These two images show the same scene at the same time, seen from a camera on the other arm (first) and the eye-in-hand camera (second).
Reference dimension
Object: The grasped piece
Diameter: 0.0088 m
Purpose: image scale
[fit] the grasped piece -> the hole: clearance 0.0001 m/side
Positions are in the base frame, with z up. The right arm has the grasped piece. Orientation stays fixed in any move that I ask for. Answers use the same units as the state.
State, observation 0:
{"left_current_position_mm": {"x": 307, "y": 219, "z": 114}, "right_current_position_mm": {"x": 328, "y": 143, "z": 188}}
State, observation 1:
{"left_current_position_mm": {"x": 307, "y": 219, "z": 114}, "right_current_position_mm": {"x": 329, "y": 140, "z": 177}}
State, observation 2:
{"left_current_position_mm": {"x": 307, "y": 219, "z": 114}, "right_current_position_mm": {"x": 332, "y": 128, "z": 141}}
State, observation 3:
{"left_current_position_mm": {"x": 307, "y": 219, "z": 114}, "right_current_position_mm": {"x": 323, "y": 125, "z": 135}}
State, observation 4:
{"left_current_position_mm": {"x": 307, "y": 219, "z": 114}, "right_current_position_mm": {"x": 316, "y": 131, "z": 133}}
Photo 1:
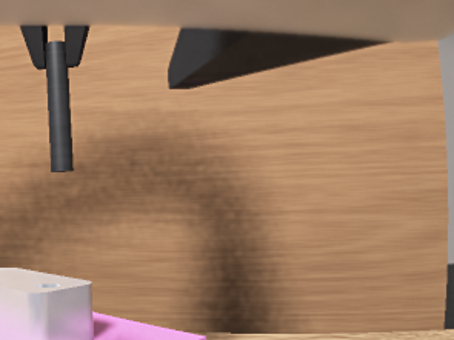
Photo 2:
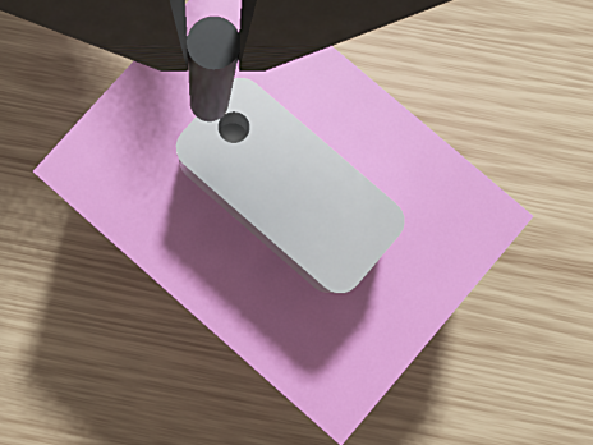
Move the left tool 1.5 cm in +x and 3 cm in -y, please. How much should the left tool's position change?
{"x": 15, "y": -30, "z": 0}
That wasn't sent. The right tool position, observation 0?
{"x": 328, "y": 143, "z": 188}
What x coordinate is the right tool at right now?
316
